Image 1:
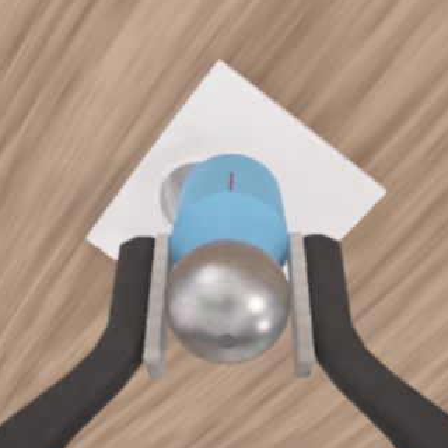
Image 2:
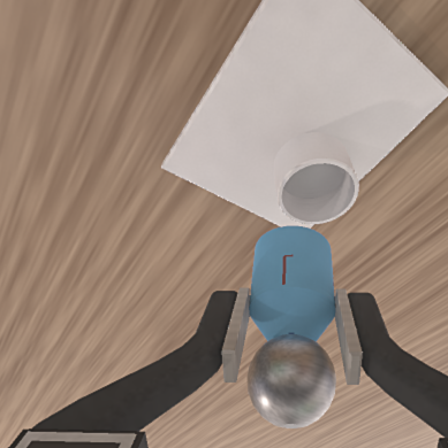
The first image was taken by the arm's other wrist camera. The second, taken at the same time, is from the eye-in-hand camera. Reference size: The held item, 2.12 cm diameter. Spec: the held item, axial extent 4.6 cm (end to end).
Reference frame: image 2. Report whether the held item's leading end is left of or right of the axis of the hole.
Left
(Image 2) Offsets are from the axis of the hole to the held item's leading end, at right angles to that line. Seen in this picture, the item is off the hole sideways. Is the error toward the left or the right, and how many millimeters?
Toward the left, 10.3 mm
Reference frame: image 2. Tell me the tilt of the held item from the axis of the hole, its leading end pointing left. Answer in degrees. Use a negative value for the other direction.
-7
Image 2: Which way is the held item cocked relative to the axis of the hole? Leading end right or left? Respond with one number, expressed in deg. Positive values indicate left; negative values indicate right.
-7
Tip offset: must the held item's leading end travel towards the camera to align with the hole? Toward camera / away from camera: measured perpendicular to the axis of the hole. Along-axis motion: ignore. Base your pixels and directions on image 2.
Yes
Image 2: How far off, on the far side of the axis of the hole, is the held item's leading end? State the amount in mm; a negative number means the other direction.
+6.3
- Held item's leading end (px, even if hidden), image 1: [230, 200]
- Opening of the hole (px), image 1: [202, 202]
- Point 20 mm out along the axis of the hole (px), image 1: [185, 244]
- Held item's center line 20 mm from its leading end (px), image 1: [229, 247]
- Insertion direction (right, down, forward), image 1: [0.14, -0.31, 0.94]
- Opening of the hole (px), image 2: [318, 194]
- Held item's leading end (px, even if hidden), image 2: [292, 251]
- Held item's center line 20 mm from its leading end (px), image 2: [292, 312]
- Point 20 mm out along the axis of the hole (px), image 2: [331, 243]
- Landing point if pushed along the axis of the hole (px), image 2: [287, 217]
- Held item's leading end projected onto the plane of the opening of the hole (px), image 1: [239, 173]
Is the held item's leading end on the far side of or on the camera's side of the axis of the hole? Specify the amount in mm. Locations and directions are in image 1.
10.6 mm to the camera's side
